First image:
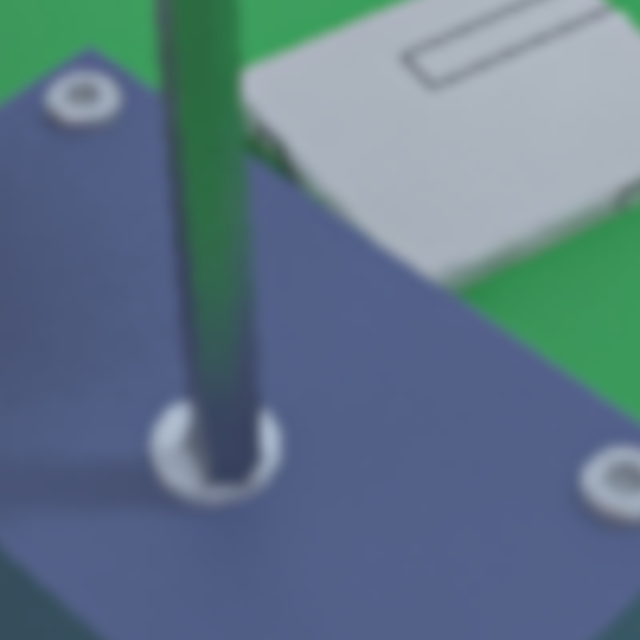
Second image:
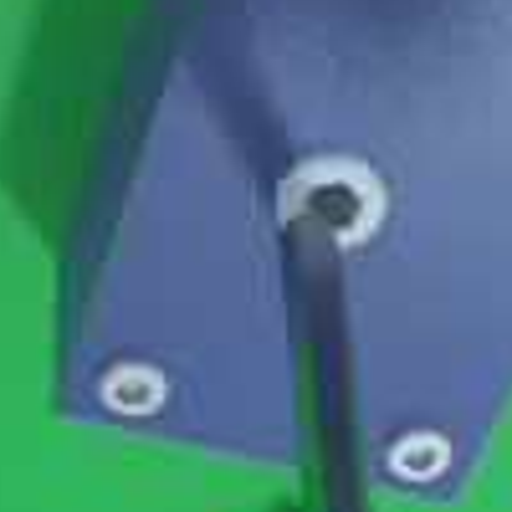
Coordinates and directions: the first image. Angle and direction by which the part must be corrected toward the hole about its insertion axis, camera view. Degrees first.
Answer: 16° counterclockwise
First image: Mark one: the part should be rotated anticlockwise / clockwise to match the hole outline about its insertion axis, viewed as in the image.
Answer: anticlockwise
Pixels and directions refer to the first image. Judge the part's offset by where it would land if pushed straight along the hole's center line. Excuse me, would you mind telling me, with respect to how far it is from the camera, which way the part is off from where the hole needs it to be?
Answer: Too near the camera
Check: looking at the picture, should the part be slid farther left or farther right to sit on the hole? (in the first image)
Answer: Farther left
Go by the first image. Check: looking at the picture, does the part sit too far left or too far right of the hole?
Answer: Too far right
